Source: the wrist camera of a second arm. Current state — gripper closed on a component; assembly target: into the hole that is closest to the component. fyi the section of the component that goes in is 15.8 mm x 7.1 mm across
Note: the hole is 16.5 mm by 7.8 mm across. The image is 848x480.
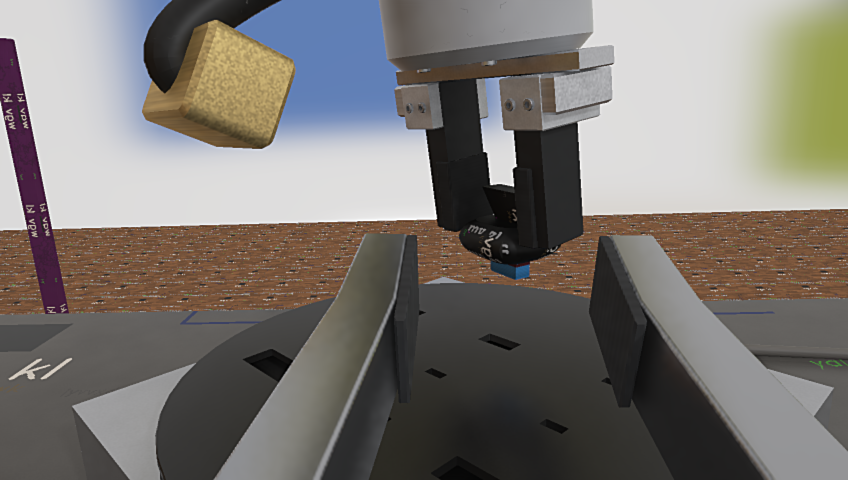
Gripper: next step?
Turn the component 12° anticlockwise, as seen from its upper end. Move the component 4.2 mm to the left and 4.4 mm nearer to the camera. Then slide it straight in.

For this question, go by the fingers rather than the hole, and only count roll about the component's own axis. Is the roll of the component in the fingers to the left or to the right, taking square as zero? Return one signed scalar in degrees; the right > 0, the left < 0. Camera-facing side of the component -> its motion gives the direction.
-6

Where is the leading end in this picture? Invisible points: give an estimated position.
(509, 273)

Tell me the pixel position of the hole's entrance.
(499, 341)

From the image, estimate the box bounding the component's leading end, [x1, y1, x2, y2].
[491, 267, 528, 280]

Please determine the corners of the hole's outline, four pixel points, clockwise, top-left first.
(477, 339), (489, 333), (521, 344), (509, 350)

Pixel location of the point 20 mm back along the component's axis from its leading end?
(510, 225)

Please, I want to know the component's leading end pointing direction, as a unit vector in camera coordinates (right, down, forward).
[0.02, 0.97, 0.25]

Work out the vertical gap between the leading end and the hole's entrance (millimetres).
27.7 mm

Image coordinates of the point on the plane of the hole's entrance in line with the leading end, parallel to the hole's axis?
(509, 337)
